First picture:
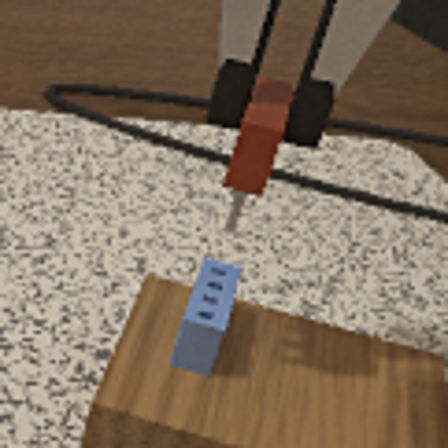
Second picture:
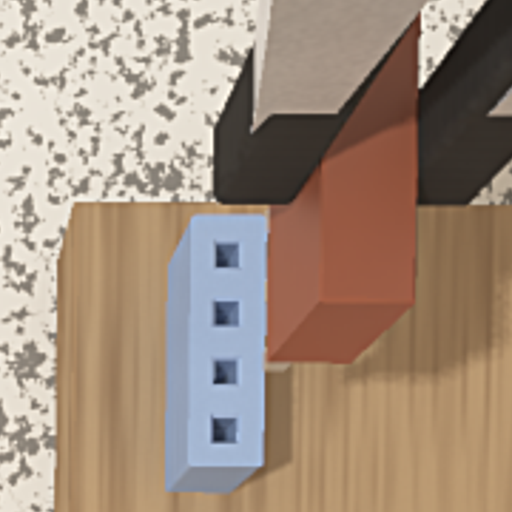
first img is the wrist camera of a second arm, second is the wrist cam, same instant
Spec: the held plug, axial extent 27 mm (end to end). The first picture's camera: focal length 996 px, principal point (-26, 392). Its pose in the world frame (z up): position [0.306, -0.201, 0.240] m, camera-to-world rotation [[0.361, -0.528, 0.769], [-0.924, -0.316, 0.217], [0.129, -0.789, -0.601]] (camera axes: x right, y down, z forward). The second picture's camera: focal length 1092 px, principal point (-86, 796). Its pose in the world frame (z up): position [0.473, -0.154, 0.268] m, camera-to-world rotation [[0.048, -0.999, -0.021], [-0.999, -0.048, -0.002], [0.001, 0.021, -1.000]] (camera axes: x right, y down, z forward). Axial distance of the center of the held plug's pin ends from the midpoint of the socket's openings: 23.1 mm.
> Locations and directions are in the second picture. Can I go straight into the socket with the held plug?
Not yet. Move the held plug 1.0 mm right and 0.6 mm down in the image. Then slide it straight in.

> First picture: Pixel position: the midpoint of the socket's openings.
(214, 291)

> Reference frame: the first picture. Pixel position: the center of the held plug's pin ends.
(236, 208)

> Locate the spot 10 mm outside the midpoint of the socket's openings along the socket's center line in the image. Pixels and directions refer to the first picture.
(225, 257)

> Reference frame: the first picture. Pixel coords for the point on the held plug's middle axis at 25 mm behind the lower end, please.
(268, 108)

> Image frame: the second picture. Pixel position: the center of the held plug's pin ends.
(275, 257)

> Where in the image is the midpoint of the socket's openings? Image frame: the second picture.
(227, 341)

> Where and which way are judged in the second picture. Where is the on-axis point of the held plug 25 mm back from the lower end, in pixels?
(363, 131)

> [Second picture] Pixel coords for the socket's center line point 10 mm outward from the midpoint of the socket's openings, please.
(249, 310)

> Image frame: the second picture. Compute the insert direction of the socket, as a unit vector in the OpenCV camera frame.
[0.00, -0.02, 1.00]

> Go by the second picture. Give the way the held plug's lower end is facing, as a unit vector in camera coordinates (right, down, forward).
[0.00, -0.02, 1.00]

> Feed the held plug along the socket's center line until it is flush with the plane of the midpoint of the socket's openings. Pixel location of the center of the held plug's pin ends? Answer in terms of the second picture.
(219, 336)

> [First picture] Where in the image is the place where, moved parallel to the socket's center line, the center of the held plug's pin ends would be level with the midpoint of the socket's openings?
(210, 289)

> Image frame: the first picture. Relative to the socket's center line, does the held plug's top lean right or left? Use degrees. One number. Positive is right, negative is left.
0

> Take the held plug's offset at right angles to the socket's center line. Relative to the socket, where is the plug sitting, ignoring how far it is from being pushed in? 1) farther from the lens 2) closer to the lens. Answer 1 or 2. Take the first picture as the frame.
1

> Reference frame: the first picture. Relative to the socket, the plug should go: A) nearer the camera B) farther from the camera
A
